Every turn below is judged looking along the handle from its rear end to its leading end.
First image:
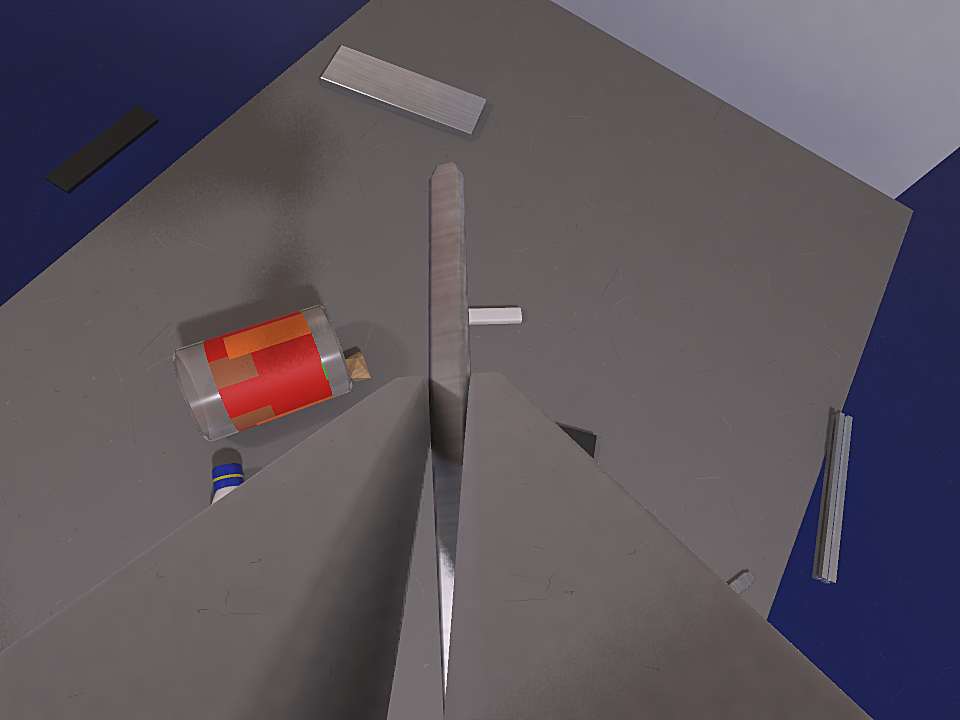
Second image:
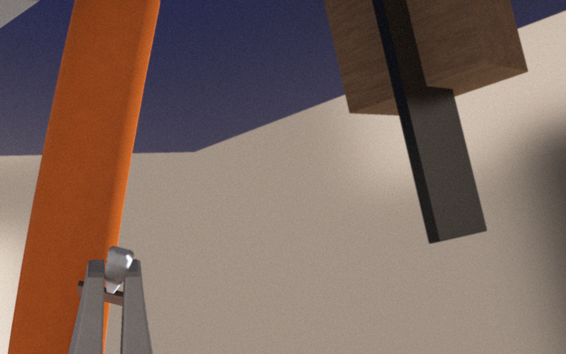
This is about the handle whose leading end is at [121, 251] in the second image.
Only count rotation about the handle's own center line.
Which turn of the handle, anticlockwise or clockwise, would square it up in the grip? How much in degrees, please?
Clockwise, 16 deg
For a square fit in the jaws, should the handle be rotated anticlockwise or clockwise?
Clockwise
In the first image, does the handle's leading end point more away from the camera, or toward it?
Away
